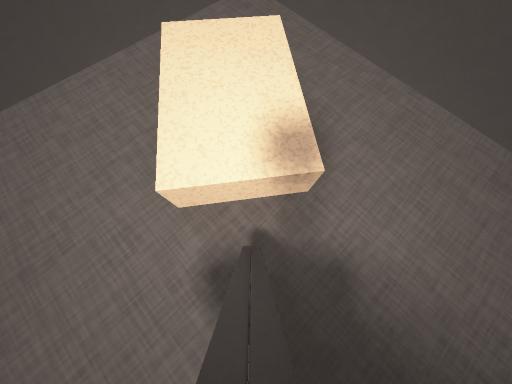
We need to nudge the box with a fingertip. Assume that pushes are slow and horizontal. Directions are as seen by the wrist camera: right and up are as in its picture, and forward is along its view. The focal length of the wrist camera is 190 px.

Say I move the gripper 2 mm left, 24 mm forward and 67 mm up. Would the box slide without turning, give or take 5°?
Yes.

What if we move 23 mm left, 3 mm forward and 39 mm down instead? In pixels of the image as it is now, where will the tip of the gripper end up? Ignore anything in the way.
(220, 300)

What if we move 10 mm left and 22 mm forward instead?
(240, 241)
